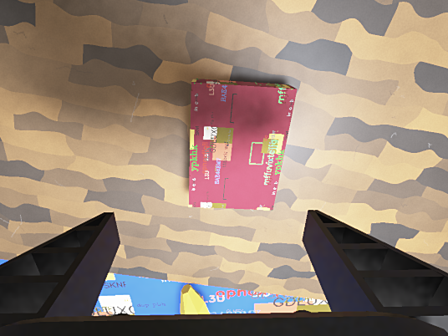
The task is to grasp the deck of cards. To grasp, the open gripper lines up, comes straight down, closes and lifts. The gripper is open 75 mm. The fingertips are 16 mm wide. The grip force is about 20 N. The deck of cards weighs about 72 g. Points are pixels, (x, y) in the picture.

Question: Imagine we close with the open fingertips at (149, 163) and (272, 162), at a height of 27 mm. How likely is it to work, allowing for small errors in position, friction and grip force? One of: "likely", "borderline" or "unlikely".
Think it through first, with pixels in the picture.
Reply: Way in: clear.
Between the pads: nothing. They close 10 mm short of it.
Answer: unlikely
